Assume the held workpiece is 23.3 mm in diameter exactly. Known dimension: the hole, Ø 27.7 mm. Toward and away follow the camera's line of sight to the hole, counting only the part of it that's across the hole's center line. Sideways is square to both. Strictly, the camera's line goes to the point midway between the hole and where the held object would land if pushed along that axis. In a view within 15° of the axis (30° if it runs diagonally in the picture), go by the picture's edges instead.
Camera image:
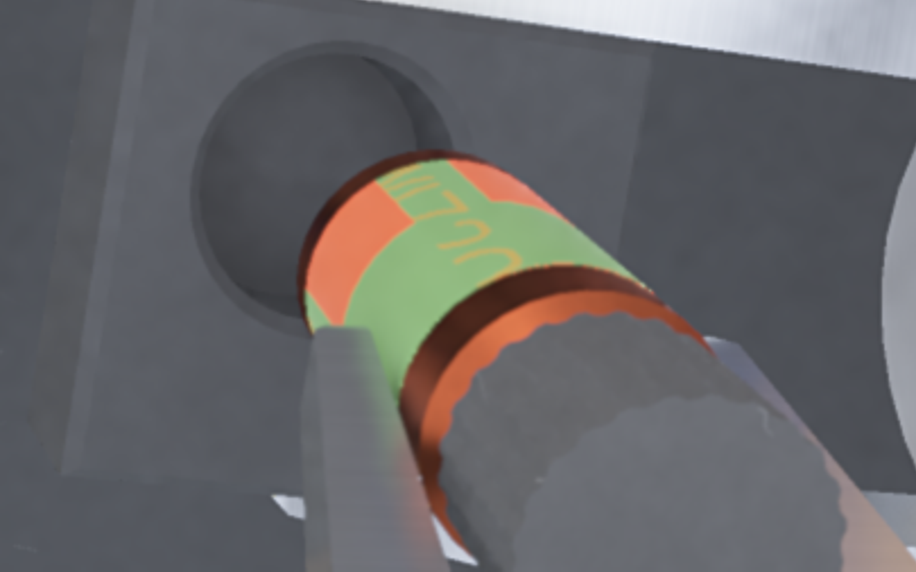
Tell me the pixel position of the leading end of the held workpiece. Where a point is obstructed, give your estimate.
(416, 263)

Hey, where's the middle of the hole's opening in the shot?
(336, 191)

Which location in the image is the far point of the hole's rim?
(445, 255)

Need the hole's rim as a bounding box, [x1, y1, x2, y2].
[204, 55, 464, 325]

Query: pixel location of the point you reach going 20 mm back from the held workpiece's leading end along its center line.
(510, 367)

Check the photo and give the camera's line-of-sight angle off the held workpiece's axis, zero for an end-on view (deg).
31

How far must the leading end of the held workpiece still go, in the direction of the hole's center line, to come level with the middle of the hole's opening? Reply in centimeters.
1.72 cm

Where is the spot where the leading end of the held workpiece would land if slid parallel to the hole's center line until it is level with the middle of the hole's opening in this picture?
(337, 215)

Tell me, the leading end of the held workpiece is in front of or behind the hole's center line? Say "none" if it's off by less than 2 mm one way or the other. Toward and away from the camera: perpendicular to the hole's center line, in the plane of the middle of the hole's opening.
none

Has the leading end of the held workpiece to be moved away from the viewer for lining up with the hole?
no

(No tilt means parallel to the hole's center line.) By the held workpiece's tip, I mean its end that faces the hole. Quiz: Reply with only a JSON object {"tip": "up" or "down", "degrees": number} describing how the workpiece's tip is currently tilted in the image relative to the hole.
{"tip": "up", "degrees": 9}

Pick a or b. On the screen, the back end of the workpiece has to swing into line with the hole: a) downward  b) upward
b

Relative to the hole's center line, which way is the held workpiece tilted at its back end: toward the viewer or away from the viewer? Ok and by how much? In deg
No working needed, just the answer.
0 deg
